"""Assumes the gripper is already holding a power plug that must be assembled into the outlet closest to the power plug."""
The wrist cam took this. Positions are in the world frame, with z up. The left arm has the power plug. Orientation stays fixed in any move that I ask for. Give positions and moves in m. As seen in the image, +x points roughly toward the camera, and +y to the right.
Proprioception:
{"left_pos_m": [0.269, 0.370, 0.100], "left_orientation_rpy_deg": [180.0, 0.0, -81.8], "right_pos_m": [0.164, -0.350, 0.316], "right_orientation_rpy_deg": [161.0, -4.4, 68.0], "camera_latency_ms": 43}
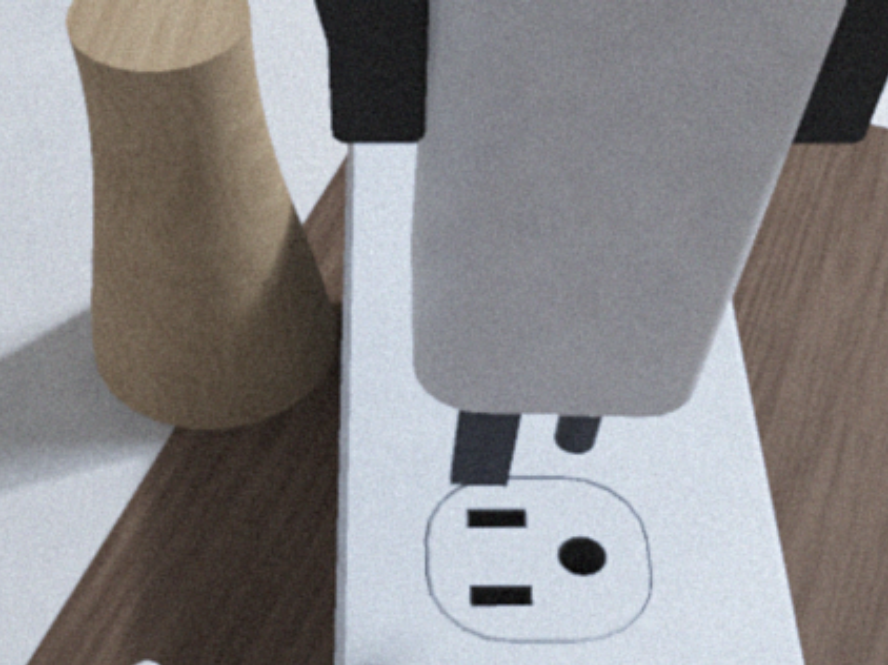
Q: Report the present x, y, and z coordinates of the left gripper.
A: [0.269, 0.370, 0.100]

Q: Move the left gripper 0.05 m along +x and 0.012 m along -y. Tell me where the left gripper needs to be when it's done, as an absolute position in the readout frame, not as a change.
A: [0.319, 0.358, 0.100]

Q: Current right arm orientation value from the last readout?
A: [161.0, -4.4, 68.0]
